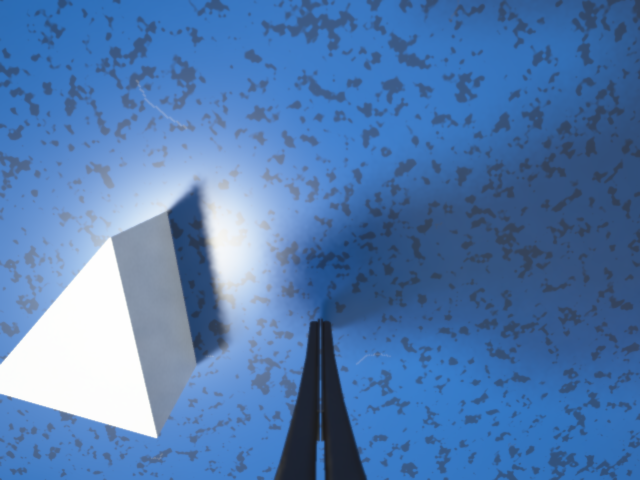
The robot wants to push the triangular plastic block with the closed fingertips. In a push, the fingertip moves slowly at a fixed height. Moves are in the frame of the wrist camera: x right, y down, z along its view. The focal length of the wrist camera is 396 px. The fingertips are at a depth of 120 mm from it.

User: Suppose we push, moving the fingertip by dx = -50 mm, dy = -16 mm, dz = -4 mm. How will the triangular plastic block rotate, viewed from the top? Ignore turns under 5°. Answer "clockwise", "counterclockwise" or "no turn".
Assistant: counterclockwise

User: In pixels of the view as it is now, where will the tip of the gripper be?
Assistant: (149, 279)

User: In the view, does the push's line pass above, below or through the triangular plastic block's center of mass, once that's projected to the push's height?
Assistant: Above it

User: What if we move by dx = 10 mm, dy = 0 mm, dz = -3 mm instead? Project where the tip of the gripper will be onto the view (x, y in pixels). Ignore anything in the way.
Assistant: (353, 333)

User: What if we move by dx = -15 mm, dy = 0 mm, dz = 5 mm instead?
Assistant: (274, 327)
